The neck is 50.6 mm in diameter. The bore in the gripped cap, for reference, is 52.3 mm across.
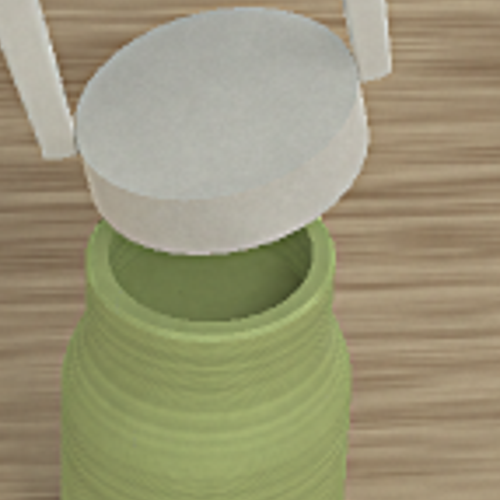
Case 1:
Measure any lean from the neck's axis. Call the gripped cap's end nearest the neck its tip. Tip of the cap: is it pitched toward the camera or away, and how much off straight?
Away, 3°

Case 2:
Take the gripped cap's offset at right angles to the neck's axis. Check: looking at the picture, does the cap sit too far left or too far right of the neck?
Too far right

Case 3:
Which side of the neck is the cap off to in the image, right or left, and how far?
Right, 3 mm

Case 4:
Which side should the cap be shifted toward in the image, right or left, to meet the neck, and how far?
Left, 3 mm

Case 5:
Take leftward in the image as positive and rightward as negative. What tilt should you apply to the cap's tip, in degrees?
12°

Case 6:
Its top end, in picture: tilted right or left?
left

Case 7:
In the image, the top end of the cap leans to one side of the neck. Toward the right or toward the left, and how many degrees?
Toward the left, 12°
